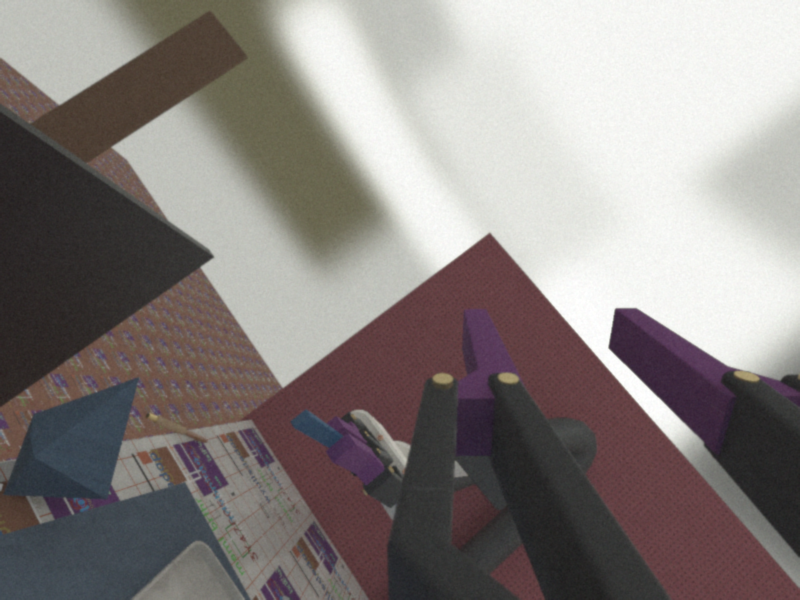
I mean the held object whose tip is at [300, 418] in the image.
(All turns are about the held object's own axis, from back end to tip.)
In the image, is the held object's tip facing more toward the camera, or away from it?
Toward
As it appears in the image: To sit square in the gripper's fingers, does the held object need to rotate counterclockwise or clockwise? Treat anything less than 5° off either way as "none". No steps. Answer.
none
